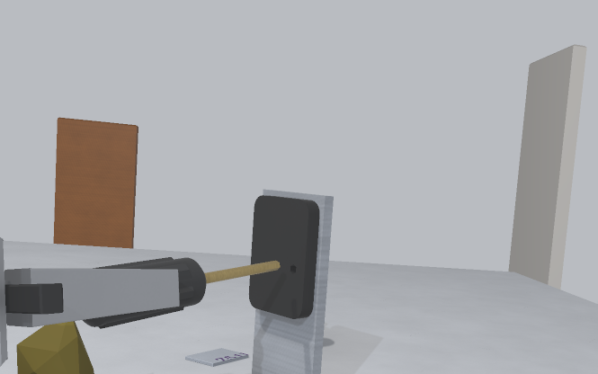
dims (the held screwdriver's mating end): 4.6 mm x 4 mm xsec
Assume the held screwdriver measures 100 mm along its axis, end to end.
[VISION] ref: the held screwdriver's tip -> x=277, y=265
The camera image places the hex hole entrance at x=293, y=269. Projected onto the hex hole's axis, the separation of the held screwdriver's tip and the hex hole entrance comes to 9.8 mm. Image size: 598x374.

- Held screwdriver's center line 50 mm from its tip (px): x=194, y=280
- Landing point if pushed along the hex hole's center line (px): x=293, y=264
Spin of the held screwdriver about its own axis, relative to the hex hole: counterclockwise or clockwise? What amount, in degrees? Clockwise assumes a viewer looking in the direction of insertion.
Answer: Can't tell exactly from this view: somewhere between 24 deg clockwise and 14 deg counterclockwise. I'd look again from closer, or from another side.
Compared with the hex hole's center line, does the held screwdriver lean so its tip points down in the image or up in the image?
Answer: Up
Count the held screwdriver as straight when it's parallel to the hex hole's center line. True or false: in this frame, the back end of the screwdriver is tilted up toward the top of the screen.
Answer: False
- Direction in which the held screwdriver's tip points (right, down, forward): [0.50, -0.12, 0.86]
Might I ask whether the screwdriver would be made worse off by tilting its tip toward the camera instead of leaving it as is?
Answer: No
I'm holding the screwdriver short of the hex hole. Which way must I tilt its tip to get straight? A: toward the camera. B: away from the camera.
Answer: A
